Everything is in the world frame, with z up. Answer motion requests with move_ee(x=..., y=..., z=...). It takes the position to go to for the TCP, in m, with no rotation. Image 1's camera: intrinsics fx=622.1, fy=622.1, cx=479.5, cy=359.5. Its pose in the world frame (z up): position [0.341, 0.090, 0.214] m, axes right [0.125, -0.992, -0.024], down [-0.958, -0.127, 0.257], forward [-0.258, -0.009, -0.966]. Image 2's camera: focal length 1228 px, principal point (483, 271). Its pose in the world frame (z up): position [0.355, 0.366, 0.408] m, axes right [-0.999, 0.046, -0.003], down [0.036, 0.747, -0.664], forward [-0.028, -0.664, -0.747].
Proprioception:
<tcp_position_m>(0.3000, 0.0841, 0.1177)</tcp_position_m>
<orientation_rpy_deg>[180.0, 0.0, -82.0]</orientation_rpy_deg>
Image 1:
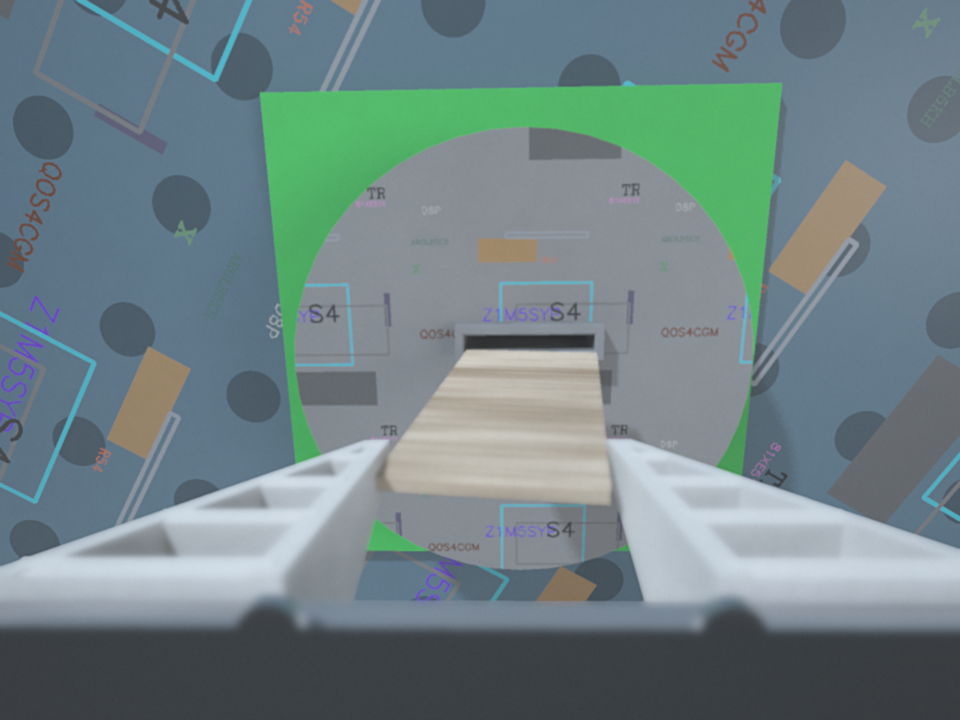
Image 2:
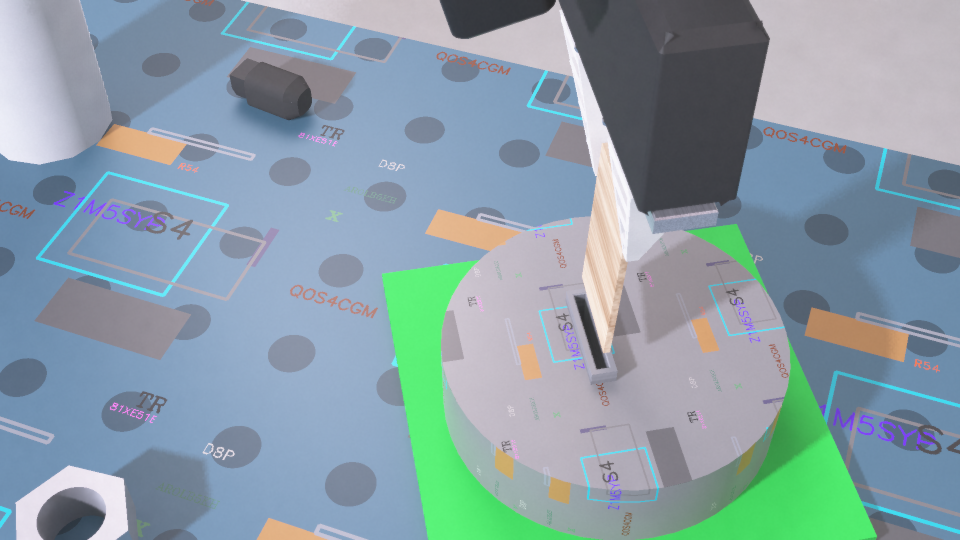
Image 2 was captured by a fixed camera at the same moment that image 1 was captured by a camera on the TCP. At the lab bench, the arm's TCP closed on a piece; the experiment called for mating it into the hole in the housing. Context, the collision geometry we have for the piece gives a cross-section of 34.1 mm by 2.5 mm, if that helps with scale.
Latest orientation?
[180.0, 0.0, -82.0]
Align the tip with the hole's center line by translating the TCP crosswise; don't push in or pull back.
move_ee(x=0.3011, y=0.0842, z=0.1177)
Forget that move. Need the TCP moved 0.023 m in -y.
move_ee(x=0.3000, y=0.0611, z=0.1177)
